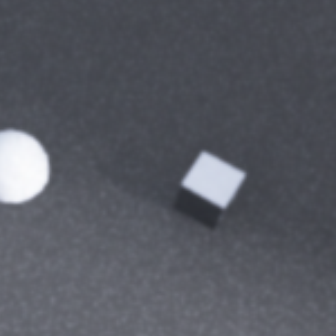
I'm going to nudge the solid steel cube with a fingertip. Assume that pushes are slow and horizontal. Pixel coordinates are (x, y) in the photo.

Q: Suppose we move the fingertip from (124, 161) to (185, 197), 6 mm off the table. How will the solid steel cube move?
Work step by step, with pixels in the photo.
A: In the photo, it goes mostly right.
The center of mass is at (208, 191). Projected to the push's height, it's at (206, 195).
The push's line passes below the center of mass.
Pushing right, below the center of mass, turns it counterclockwise.
Answer: It slides, and turns counterclockwise by about 30° (seen from above).
